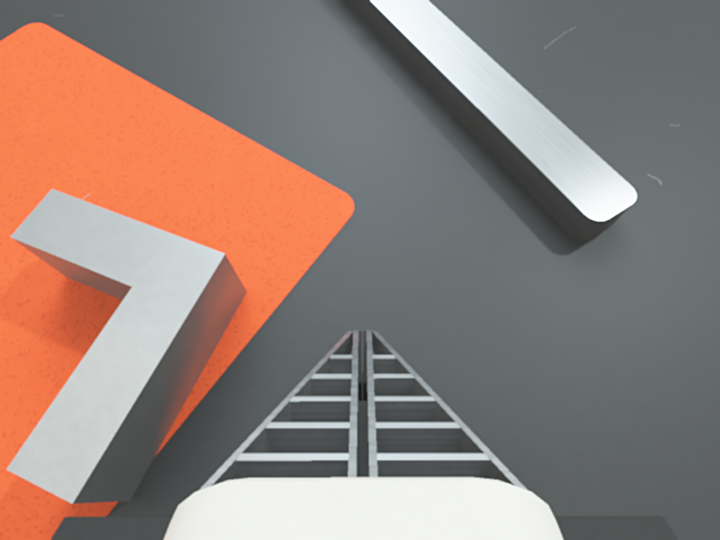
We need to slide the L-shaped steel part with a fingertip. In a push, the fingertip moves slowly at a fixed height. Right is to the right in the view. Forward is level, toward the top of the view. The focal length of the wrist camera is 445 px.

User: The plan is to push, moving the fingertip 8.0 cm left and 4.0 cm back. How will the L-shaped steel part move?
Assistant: It slides, and turns clockwise by about 15° (seen from above).

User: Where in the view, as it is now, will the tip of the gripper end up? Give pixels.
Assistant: (80, 476)
